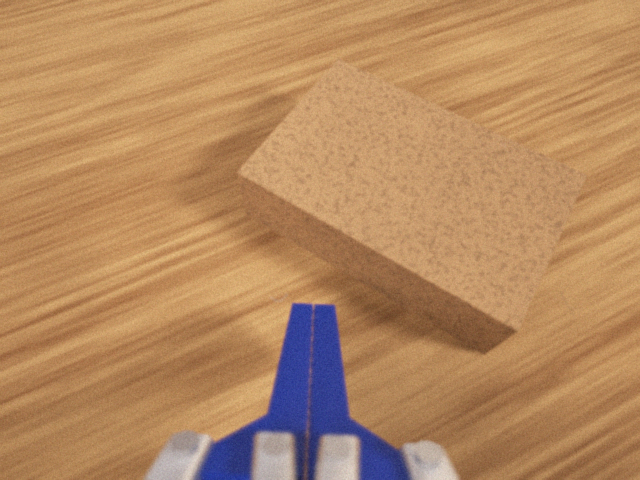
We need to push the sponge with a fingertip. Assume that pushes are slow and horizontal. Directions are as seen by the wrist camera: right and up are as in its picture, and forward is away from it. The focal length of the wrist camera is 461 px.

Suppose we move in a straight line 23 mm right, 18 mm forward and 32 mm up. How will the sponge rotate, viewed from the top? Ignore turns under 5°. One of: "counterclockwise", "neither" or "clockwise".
neither
